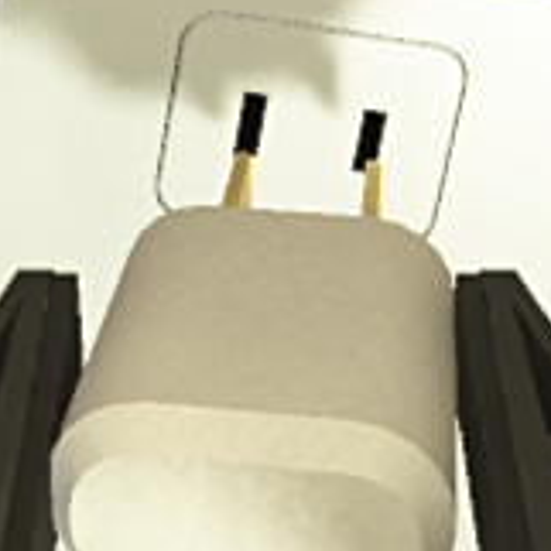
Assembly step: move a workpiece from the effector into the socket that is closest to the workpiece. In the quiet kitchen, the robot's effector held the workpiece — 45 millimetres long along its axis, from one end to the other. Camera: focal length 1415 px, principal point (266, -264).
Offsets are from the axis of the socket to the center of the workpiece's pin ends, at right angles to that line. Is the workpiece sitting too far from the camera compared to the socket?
No

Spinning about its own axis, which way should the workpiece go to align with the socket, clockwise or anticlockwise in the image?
It should go clockwise.

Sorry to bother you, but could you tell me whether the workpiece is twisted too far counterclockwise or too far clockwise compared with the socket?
Counterclockwise

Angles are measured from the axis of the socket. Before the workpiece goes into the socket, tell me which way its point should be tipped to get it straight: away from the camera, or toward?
Toward

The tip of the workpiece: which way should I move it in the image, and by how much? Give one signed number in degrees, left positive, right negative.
9°

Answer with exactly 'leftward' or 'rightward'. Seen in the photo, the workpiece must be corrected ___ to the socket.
rightward

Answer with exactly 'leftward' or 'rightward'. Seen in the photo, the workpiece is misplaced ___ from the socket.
leftward

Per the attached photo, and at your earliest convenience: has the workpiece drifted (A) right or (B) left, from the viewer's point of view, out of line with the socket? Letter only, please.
B
